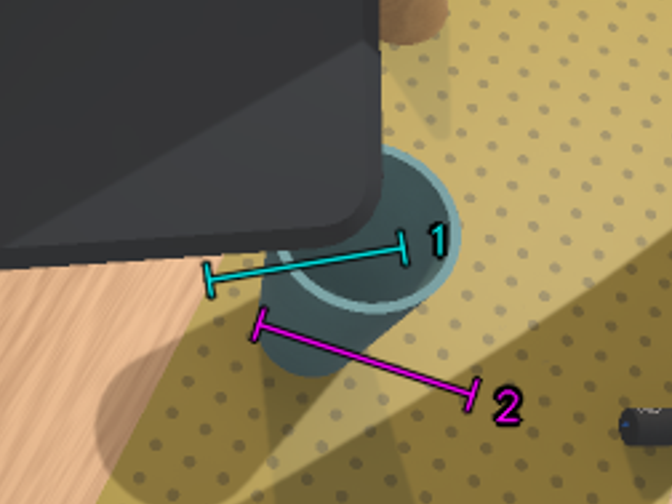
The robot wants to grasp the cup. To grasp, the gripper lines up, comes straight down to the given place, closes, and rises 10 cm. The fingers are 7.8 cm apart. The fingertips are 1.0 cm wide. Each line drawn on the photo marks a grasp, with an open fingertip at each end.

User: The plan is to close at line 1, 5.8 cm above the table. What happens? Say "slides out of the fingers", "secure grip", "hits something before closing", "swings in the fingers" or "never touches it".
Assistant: hits something before closing
